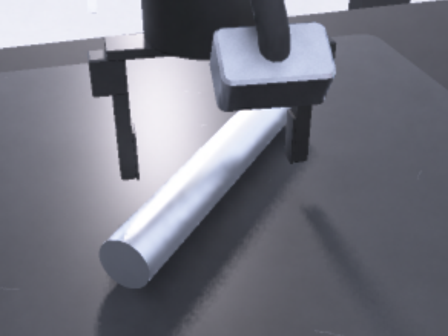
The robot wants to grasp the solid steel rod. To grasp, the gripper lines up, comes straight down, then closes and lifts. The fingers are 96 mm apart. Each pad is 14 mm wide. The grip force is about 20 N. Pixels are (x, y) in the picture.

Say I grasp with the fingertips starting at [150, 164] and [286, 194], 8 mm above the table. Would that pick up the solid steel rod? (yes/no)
yes
